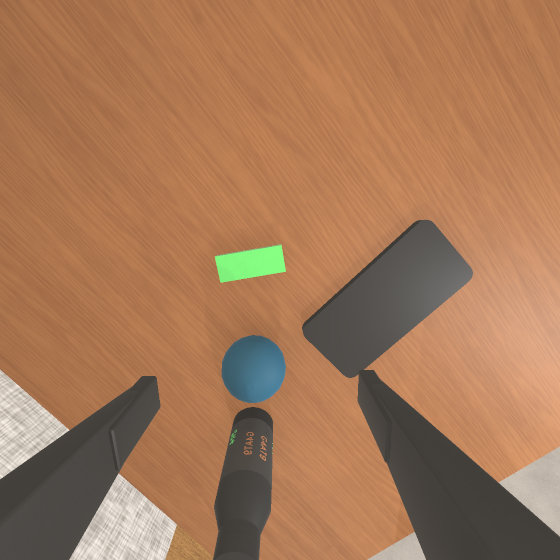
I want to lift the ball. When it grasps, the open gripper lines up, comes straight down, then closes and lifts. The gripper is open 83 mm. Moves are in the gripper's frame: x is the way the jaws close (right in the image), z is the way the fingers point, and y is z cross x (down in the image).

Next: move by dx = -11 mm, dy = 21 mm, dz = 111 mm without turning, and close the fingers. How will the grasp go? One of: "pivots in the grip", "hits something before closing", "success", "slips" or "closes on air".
slips
